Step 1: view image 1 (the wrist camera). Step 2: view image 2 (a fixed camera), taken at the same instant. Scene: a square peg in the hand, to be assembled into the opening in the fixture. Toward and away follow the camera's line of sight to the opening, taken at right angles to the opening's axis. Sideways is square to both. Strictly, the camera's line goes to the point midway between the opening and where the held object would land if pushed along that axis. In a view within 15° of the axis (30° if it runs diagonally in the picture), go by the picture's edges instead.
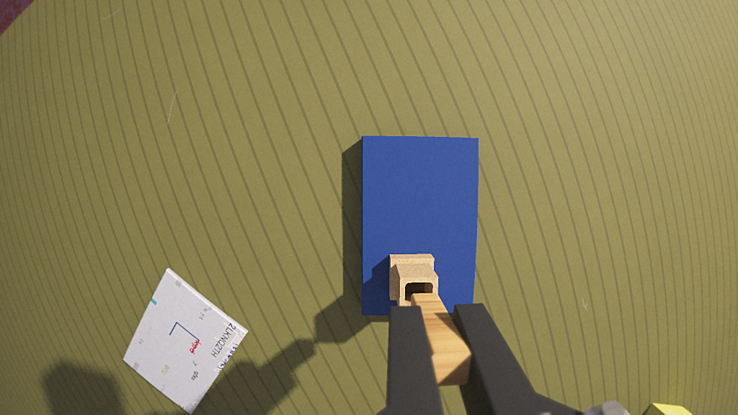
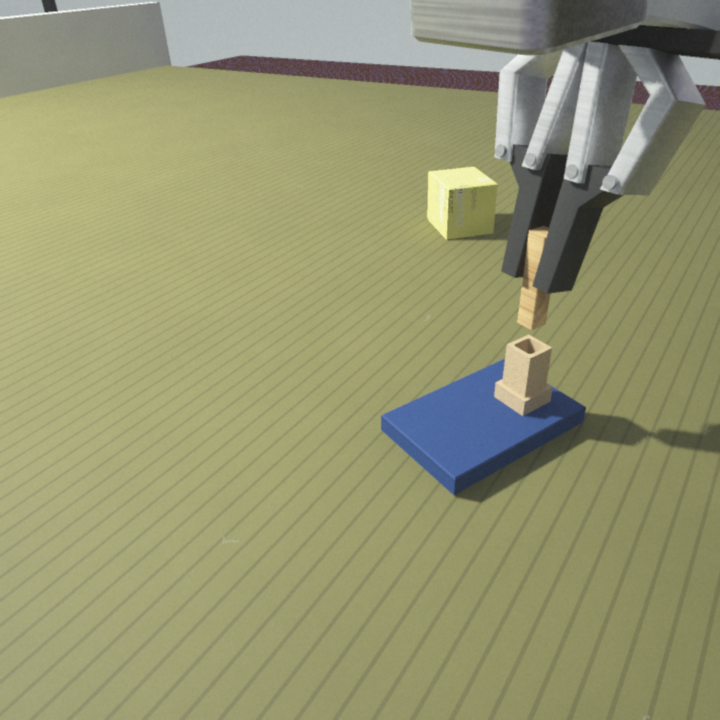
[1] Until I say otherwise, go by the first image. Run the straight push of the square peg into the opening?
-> Yes. It's lined up and straight, so guide it straight in.
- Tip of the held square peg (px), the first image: (424, 305)
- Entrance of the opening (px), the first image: (418, 295)
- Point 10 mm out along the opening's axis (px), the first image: (423, 306)
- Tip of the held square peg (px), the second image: (531, 323)
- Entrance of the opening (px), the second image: (529, 346)
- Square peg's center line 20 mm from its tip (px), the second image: (537, 278)
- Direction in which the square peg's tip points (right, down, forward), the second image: [0.03, 0.83, 0.55]
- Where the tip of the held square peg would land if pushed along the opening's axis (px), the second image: (528, 346)
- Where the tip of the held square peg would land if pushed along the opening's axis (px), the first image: (419, 294)
